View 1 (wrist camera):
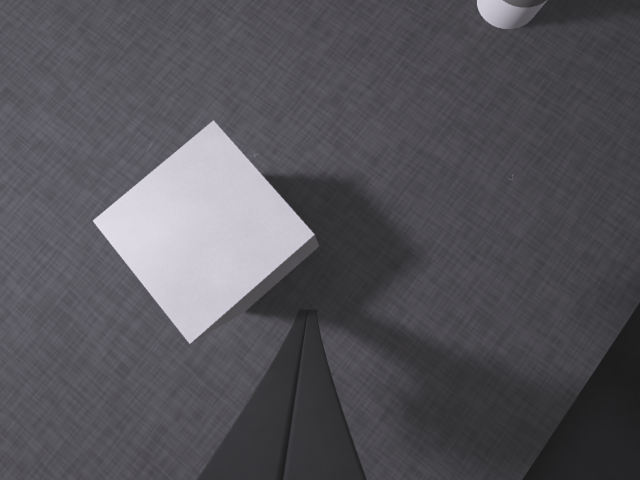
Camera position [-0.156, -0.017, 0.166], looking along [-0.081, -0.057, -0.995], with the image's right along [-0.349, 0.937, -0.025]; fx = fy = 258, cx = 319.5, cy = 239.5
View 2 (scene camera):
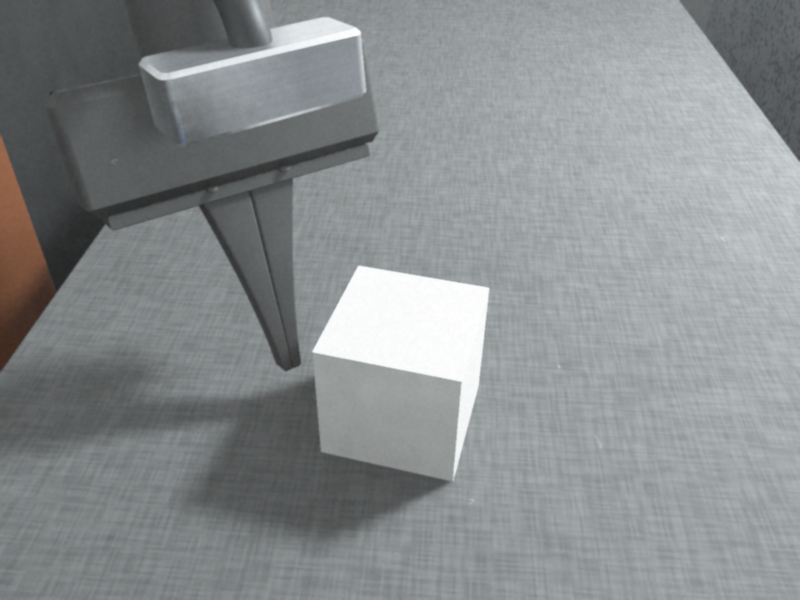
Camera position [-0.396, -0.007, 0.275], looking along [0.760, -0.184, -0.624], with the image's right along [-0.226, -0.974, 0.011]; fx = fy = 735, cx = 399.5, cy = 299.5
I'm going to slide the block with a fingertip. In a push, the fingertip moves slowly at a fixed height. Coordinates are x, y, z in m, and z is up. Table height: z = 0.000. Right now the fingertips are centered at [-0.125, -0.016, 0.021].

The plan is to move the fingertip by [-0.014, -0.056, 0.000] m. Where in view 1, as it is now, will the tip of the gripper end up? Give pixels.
[224, 257]

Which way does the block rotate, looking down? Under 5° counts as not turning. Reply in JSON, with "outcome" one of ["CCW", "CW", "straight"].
{"outcome": "CW"}

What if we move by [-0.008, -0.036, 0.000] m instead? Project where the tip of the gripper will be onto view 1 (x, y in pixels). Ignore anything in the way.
[254, 280]

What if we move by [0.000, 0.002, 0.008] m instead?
[311, 322]

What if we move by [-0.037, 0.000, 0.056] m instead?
[334, 248]

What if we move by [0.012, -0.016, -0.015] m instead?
[277, 320]
